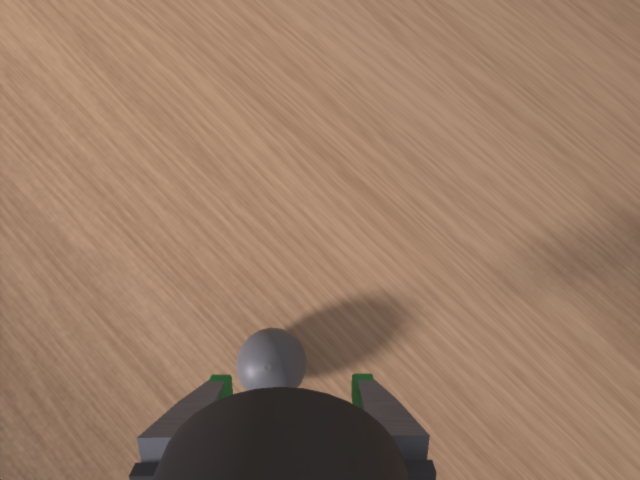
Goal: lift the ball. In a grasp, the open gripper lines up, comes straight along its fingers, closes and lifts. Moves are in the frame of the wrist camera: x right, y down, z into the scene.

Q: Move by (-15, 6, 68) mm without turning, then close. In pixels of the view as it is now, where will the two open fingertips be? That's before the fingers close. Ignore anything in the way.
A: (233, 353) and (318, 353)

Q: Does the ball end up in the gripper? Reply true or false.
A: true
